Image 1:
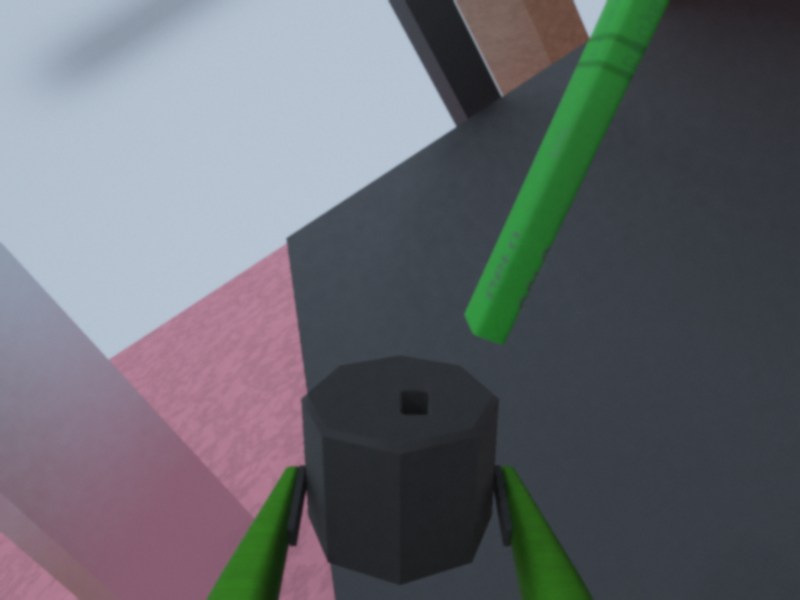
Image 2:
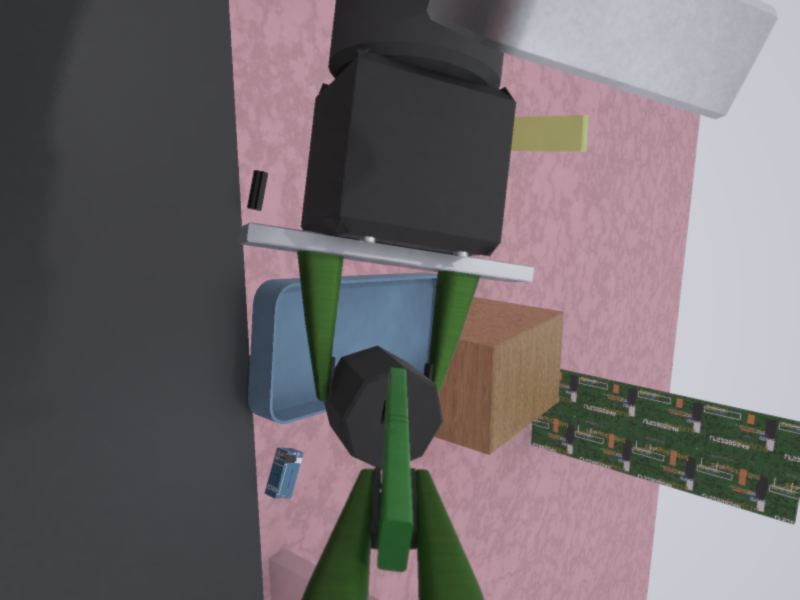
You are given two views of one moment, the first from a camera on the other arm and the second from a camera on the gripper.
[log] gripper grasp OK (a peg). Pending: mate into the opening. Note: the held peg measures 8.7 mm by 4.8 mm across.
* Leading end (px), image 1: [483, 328]
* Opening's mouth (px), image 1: [415, 401]
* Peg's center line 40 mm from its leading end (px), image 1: [613, 50]
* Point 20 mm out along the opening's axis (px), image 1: [416, 296]
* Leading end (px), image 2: [396, 382]
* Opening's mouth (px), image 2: [389, 411]
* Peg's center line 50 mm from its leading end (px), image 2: [395, 457]
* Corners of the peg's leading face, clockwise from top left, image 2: [389, 367], [406, 369], [402, 398], [385, 396]
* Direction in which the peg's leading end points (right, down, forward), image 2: [0.00, -0.18, 0.98]
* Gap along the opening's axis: 20.7 mm
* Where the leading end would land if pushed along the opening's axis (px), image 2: [372, 361]
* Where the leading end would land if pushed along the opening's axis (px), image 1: [477, 453]

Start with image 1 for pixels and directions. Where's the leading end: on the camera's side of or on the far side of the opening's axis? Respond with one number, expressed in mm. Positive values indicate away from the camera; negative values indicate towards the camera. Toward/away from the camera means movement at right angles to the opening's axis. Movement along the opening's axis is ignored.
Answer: -15.8

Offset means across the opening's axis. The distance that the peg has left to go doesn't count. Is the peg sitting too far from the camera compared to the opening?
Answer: No

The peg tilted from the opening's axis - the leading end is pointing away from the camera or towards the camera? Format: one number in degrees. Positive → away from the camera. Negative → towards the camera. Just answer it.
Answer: -4

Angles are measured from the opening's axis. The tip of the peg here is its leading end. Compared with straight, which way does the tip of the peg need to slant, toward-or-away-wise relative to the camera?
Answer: Away from the camera

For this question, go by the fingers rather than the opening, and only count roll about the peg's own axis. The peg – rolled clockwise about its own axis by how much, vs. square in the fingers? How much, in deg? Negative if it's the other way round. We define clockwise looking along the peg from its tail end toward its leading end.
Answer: 7

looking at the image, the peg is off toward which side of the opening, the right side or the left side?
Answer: the right side
